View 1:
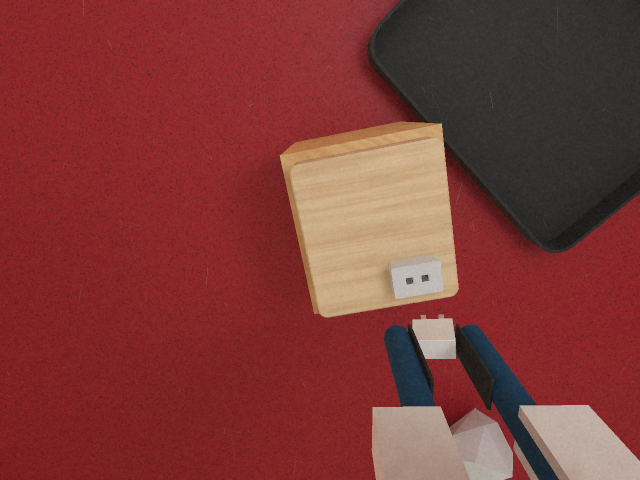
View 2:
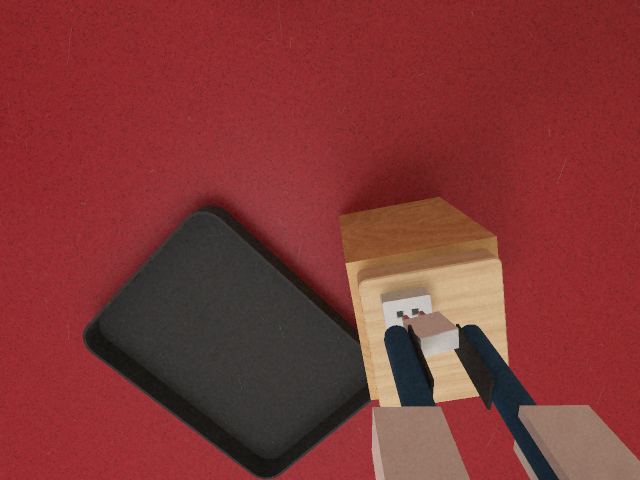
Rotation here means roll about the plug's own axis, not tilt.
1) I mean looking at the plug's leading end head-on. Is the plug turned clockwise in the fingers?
yes
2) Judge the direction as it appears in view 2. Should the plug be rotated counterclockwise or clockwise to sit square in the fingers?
clockwise
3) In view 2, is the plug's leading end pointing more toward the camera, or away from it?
away
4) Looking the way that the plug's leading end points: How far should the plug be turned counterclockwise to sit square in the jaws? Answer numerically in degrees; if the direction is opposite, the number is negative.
-8
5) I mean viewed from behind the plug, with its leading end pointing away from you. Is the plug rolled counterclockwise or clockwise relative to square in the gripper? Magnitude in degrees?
8° counterclockwise
